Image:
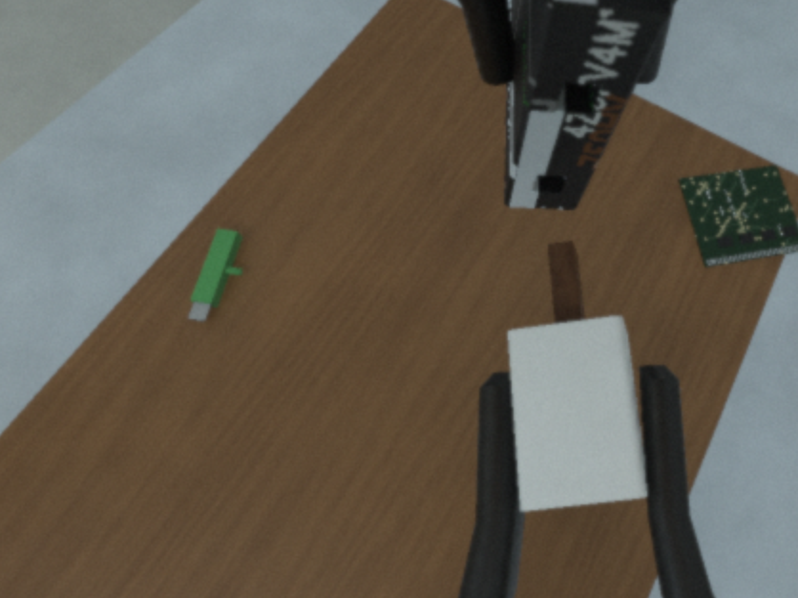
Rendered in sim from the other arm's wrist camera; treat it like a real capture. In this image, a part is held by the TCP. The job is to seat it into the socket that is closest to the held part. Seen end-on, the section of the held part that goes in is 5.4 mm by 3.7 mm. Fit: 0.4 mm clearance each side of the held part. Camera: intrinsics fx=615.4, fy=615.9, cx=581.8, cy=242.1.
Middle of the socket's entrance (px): (549, 185)
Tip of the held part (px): (562, 247)
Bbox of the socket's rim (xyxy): [532, 175, 566, 194]
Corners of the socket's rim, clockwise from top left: (537, 175), (566, 177), (560, 194), (532, 192)
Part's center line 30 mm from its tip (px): (585, 465)
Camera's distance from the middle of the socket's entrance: 9.4 cm
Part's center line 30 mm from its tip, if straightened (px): (566, 466)
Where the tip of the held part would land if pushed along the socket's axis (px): (561, 183)
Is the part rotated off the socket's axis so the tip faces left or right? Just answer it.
Left
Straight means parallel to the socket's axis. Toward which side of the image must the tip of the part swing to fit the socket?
Right
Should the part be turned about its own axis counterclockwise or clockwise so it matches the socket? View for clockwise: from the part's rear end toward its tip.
Clockwise
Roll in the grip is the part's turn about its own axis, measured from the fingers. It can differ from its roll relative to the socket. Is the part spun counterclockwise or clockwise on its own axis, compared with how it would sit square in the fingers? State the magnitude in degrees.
0°
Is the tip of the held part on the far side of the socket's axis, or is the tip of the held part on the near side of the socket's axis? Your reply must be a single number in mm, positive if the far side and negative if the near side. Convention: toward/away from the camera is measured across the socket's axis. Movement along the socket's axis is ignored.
-0.7
